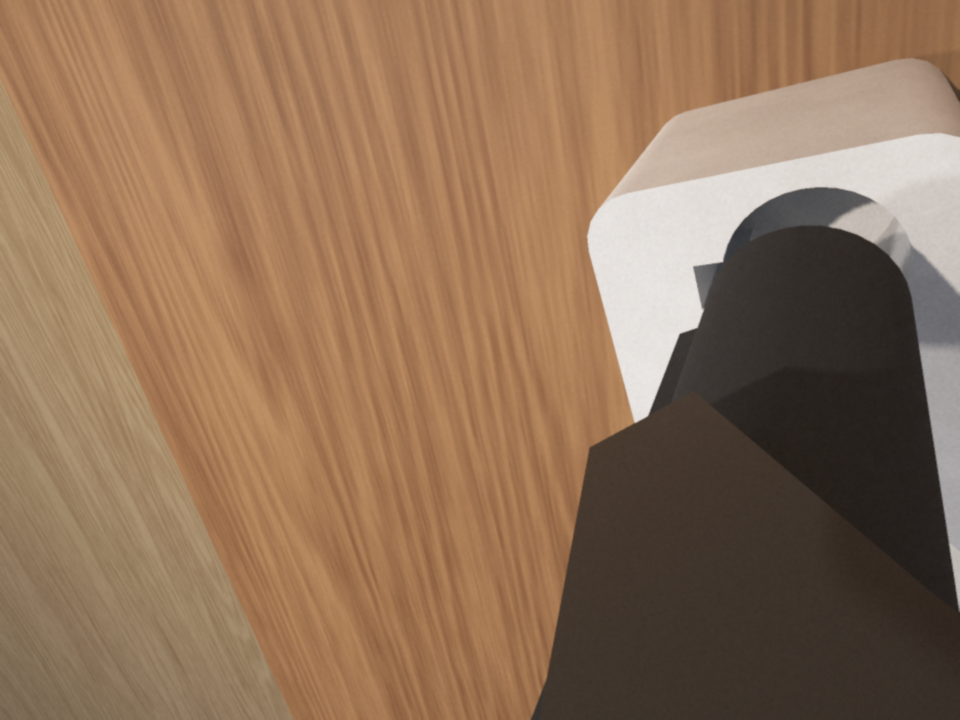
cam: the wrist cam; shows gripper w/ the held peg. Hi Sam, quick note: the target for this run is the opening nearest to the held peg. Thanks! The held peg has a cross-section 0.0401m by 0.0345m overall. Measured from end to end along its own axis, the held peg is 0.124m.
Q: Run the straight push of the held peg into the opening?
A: Not yet. Turn the held peg 13.9° clockwise, as seen from its back end. Move the held peg 0.8 mm to the right and 0.7 mm away from the viewer. Then guide it straight in.
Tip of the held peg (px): [804, 312]
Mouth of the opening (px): [813, 272]
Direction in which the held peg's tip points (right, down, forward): [0.38, -0.49, 0.78]
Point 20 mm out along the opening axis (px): [809, 315]
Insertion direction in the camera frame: [0.38, -0.49, 0.78]
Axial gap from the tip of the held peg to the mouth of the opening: 20.1 mm
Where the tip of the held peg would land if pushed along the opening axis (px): [809, 269]
